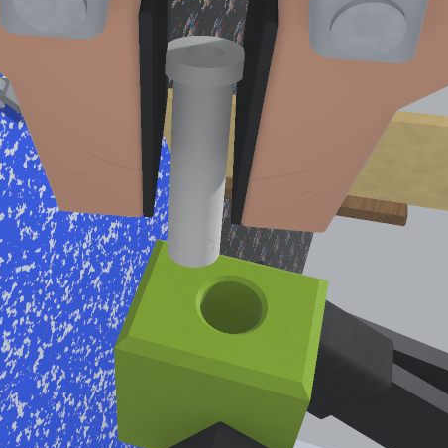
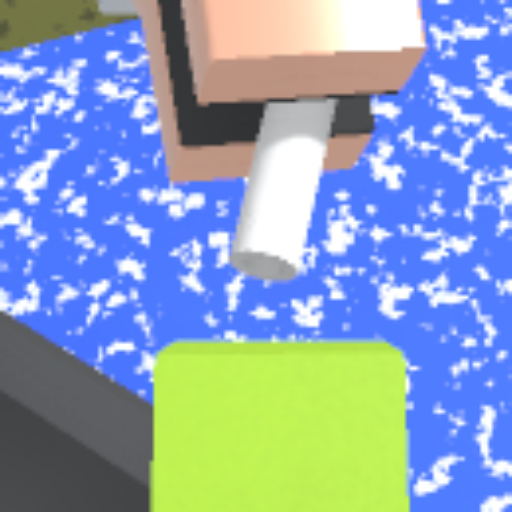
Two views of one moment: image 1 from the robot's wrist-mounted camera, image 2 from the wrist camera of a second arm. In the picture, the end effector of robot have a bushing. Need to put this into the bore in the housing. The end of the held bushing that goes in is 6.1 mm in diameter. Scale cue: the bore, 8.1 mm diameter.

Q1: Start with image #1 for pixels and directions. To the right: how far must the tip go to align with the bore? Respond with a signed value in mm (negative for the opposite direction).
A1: 5.4
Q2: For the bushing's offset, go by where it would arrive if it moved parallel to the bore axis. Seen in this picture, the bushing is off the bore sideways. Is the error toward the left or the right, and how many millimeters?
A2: Toward the left, 5.4 mm
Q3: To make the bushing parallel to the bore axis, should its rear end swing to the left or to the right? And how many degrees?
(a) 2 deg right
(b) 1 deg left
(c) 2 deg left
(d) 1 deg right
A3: a
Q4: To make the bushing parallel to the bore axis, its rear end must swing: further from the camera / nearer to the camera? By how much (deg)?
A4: Nearer, 12 deg
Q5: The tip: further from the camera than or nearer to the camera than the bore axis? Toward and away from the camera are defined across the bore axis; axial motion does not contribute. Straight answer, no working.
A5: Nearer
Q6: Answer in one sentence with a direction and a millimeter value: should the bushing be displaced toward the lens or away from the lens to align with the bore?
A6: It should be displaced 1.2 mm away from the lens.
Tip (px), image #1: x=193, y=250
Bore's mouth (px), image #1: x=231, y=304
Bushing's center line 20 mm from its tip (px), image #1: x=202, y=96
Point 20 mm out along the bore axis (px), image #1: x=248, y=198
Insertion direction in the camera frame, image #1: [-0.04, 0.72, 0.70]
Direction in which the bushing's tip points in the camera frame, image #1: [-0.04, 0.85, 0.52]
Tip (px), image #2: x=263, y=266
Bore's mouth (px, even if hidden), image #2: x=286, y=378
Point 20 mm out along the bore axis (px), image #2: x=285, y=147
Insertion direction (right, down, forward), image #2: [0.00, 0.95, -0.30]
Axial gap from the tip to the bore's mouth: 11.3 mm
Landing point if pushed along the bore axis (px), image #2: x=263, y=394
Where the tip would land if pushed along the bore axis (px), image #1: x=188, y=305
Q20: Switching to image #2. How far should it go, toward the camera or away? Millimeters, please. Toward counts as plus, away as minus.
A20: +5.2 mm
